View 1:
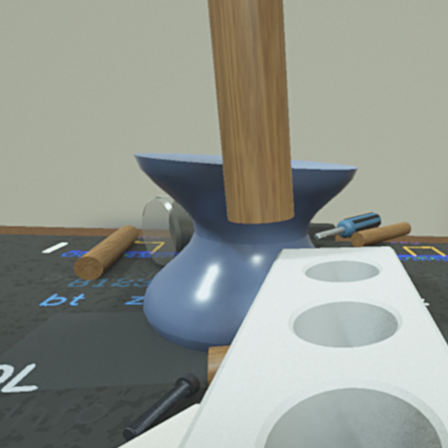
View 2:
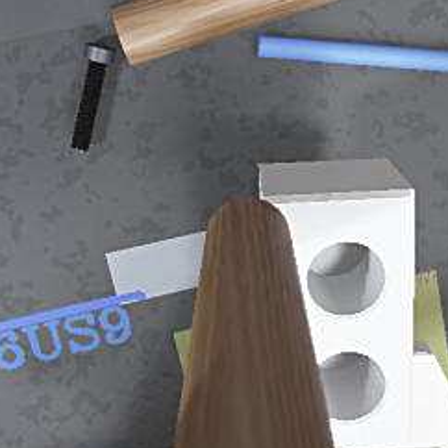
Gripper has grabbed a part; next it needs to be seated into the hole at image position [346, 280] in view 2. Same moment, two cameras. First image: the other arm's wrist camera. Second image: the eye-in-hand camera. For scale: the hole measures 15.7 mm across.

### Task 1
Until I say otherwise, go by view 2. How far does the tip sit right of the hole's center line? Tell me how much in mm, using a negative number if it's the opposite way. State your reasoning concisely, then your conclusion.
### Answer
Tip at (248, 238), hole at (346, 280)
Gap along the axis ≈ 9.0 mm
Pushed straight in, it lands at (247, 222)
Its miss has a component of 83.8 px left
Scale that way ≈ 5.19 px/mm
Offset = 83.8 / 5.19 = 16.1 mm
So: -16.1
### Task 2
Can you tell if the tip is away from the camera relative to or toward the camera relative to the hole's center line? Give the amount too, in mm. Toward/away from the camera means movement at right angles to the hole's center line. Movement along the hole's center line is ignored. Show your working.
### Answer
View 2: tip at (248, 238), hole at (346, 280)
View 1: tip at (261, 217), hole at (342, 268)
Let g be the gap along the axis, d the offset away from view 2's camera, and s the offset to the right in view 2
s ≈ -16.2 mm
In view 2 it looks -12.8 mm out along the axis: 0.4 g + 0.91 d + 0.13 s = -12.8
In view 1 it looks 12.5 mm out along the axis: 0.95 g - 0.31 d + 0.06 s = 12.5
Solving: g = 9.0 mm, d = -15.7 mm
So: toward, 15.7 mm
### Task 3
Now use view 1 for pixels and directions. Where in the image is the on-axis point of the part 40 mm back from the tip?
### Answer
(248, 29)
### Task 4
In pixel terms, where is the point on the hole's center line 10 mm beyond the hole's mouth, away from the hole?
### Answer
(341, 221)
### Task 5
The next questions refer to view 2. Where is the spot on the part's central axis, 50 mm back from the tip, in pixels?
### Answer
(252, 386)
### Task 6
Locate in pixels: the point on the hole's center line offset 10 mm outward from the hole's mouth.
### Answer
(354, 301)
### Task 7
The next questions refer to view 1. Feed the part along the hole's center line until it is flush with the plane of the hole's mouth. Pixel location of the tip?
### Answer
(264, 253)
